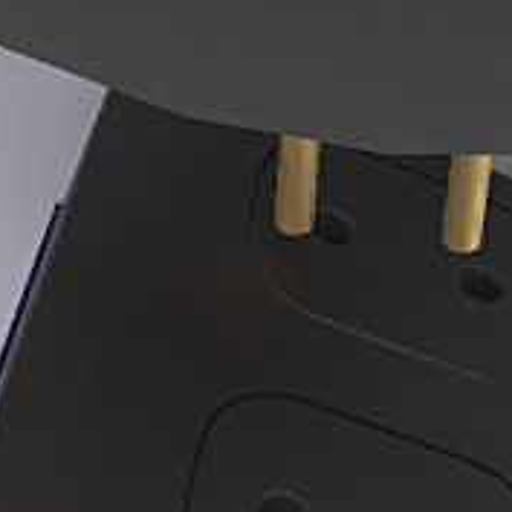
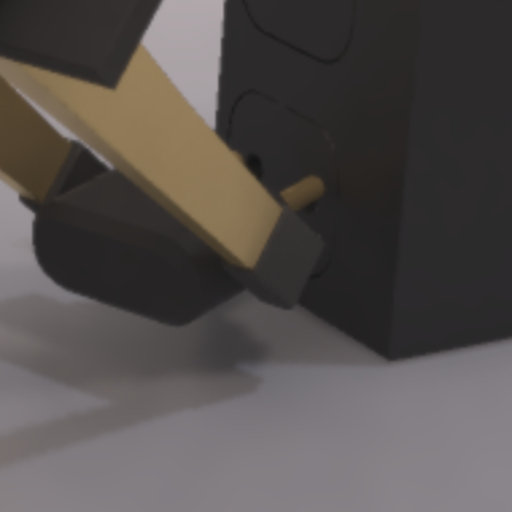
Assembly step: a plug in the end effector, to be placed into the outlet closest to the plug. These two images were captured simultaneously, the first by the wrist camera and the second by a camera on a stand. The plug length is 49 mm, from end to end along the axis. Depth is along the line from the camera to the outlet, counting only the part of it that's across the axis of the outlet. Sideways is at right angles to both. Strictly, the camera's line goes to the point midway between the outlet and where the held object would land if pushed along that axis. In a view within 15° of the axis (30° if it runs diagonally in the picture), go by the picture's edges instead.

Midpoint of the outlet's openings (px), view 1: [407, 254]
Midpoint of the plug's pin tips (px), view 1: [377, 236]
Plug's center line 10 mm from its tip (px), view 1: [384, 160]
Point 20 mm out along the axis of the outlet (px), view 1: [479, 134]
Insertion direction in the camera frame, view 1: [-0.34, 0.69, 0.63]
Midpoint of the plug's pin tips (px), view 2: [277, 173]
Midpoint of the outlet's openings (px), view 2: [280, 183]
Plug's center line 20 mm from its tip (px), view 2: [209, 211]
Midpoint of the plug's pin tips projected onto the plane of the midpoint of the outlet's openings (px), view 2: [298, 170]
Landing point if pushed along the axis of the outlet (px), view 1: [361, 263]

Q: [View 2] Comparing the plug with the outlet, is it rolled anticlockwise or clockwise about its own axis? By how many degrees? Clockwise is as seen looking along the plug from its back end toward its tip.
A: 0°

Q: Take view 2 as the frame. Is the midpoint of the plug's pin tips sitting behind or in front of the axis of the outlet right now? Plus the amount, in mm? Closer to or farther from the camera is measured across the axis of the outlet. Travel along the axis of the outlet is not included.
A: 6.8 mm in front

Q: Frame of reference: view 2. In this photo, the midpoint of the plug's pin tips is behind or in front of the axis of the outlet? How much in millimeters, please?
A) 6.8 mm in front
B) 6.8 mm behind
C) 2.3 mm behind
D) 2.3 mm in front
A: A

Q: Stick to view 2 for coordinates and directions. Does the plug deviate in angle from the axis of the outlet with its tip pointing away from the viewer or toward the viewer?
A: Away

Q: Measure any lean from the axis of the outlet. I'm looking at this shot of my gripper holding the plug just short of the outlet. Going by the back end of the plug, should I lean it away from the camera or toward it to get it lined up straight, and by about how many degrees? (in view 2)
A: Away from the camera, 14°

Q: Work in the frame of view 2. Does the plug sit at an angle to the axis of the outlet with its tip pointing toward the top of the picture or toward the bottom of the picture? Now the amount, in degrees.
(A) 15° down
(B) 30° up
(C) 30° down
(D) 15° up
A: D

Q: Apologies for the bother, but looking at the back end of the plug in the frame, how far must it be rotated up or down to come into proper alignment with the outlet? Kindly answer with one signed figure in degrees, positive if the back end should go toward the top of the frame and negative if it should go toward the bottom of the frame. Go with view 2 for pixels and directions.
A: +15°

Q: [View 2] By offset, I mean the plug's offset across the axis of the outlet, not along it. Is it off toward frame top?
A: Yes

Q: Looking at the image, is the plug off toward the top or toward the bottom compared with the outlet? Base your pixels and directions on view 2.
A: It's off toward the top of the image.

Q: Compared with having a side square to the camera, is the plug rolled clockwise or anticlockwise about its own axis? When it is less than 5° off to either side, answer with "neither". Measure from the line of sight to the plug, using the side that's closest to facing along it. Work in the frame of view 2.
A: Clockwise

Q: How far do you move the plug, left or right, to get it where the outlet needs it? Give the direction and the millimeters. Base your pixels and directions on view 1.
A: 4.2 mm right

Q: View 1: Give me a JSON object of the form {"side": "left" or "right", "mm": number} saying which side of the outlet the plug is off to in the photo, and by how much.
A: {"side": "left", "mm": 4.2}
